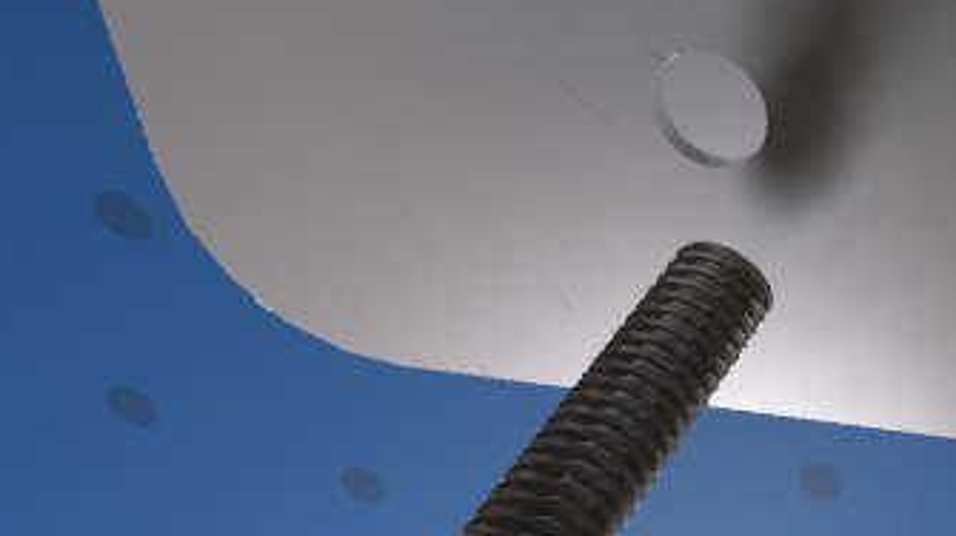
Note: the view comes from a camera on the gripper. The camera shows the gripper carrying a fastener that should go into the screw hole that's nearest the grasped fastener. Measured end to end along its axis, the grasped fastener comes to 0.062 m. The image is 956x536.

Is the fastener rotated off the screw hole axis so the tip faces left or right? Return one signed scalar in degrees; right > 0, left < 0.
15

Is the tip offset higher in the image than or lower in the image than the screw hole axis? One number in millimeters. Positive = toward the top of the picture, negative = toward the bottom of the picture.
-13.6

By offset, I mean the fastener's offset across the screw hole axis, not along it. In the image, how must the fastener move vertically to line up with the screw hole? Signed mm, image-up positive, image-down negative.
+13.6 mm

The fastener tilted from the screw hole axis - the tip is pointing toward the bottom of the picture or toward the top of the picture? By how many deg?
18° up

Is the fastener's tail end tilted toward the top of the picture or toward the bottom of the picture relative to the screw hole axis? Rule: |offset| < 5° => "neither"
down
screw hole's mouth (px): (709, 111)
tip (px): (727, 278)
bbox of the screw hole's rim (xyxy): [650, 50, 766, 168]
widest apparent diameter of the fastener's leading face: 108 px
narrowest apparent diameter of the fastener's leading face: 58 px
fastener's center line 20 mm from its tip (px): (619, 428)
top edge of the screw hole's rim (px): (695, 50)
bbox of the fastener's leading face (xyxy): [680, 238, 774, 316]
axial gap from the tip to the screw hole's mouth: 8.5 mm
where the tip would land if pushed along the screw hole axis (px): (753, 247)
